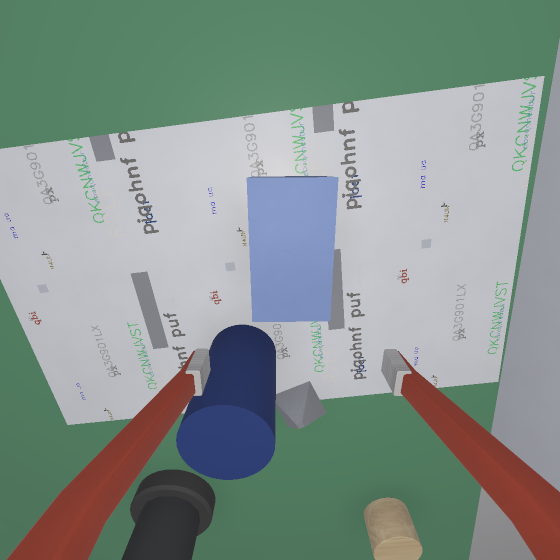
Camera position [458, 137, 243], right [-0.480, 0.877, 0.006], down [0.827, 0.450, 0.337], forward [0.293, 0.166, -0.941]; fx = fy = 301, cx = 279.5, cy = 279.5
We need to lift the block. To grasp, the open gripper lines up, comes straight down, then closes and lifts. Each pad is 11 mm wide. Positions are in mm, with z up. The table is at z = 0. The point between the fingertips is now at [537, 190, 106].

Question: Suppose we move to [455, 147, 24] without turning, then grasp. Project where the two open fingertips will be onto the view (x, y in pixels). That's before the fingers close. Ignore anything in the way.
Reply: [226, 174] and [360, 175]

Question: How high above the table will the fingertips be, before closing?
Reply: 24 mm

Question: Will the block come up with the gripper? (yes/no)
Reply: yes

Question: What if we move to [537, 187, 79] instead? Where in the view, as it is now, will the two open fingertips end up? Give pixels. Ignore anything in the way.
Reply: [214, 331] and [363, 331]

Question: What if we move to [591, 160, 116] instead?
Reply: [112, 423] and [283, 423]

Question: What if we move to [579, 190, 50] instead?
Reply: [202, 358] and [325, 358]

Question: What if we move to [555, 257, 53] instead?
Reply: [295, 372] and [417, 372]

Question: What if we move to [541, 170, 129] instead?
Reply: [154, 379] and [356, 379]

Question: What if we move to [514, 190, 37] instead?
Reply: [243, 280] and [369, 280]

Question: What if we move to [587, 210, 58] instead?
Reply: [219, 383] and [343, 383]

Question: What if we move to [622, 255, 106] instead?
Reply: [247, 498] and [388, 498]
